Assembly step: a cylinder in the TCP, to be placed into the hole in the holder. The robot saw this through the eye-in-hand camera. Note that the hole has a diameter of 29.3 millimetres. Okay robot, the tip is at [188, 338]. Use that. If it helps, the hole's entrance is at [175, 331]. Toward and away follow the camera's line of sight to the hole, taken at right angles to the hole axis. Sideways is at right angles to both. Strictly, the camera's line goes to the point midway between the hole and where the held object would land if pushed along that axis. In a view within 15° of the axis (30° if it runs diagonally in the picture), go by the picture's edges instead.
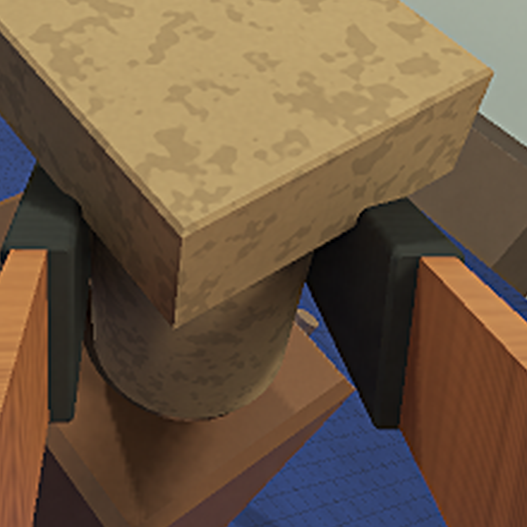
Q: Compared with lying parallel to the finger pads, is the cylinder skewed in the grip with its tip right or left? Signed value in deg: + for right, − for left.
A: 0
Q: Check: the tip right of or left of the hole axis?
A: right
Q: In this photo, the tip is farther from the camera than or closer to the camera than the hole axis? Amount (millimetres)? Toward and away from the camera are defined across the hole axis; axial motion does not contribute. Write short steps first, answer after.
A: Tip at [188, 338], hole at [175, 331]
Gap along the axis ≈ 5.1 mm
Pushed straight in, it lands at [177, 355]
Its miss has a component of 19.9 px closer to the camera
Scale that way ≈ 5.48 px/mm
Offset = 19.9 / 5.48 = 3.6 mm
Answer: closer, 3.6 mm
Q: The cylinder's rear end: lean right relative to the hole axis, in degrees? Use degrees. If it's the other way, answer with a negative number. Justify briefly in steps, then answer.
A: Tip at [188, 338]
50 mm back along its center line: [219, 77]
If it were straight, that would be at [336, 88]
The difference has a component of 105.5 px left
At about 9.87 px/mm, that's 105.5 / 9.87 = 10.7 mm
Its rear end leans asin(10.7 / 50) = 12° that way, so its tip points right
Answer: -12
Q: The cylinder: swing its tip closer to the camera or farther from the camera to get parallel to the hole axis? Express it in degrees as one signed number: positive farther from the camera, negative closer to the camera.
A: -7
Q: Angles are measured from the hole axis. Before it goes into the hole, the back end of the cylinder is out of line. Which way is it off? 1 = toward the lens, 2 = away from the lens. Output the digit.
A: 1
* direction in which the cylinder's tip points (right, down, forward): [0.00, 0.62, 0.78]
